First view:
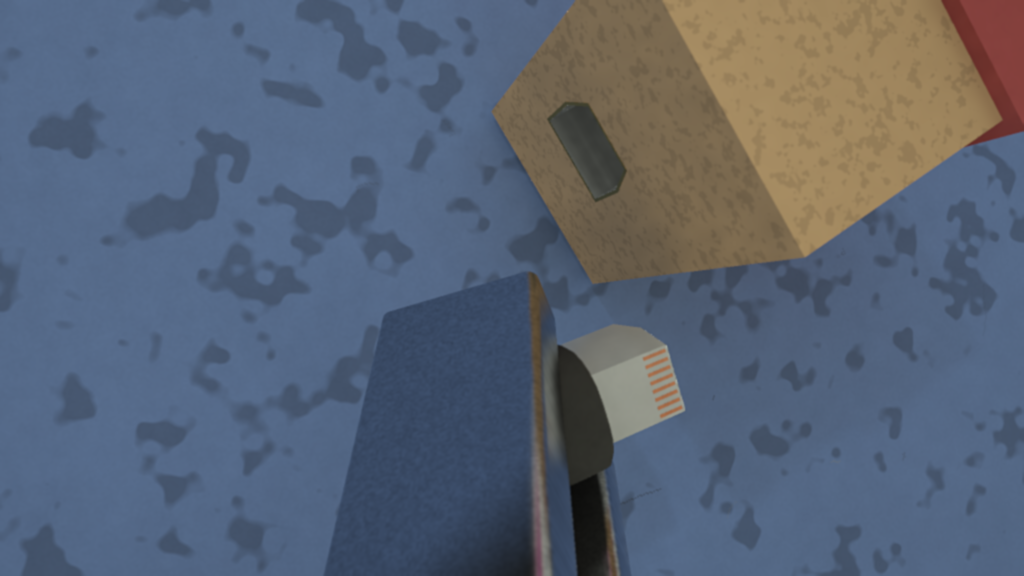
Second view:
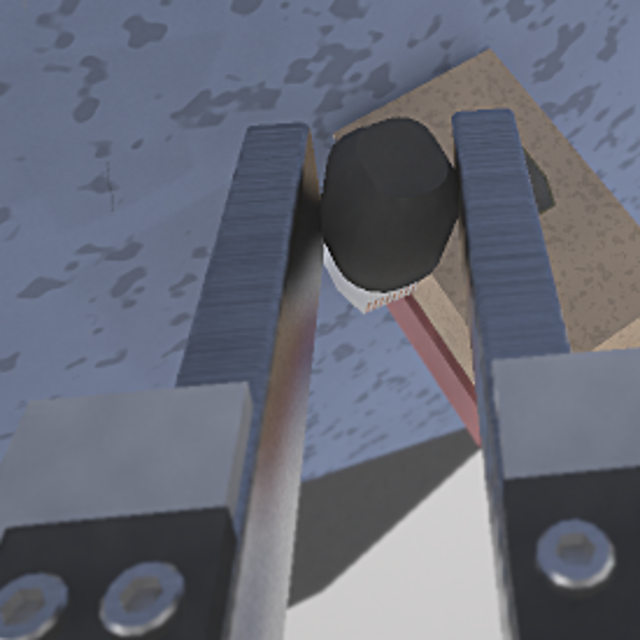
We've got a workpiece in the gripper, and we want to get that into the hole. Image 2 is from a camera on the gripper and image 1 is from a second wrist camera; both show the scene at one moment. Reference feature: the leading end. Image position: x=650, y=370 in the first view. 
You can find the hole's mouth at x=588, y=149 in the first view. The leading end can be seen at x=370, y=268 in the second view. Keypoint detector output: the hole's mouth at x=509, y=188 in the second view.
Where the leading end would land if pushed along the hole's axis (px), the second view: x=376, y=291
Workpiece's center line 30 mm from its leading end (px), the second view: x=397, y=174
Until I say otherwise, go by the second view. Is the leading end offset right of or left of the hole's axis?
Left
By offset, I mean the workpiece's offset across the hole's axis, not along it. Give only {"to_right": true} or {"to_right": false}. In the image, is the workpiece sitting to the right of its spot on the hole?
{"to_right": false}
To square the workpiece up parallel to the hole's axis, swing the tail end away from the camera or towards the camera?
Towards
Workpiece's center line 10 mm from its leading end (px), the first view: x=589, y=396
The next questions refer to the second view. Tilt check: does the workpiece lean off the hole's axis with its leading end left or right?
Left
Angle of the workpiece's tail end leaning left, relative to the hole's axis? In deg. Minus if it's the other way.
-13
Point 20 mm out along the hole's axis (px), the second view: x=513, y=133
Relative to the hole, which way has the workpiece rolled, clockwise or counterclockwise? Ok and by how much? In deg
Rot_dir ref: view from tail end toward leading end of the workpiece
Clockwise, 5 degrees
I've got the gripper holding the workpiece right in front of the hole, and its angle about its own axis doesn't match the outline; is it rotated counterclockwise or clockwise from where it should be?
It's rotated 5° clockwise from where it should be.
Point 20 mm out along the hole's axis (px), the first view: x=474, y=217
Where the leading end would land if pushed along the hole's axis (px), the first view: x=706, y=332
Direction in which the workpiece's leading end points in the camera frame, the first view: [0.90, -0.32, 0.30]
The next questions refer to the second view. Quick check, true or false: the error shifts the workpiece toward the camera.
True
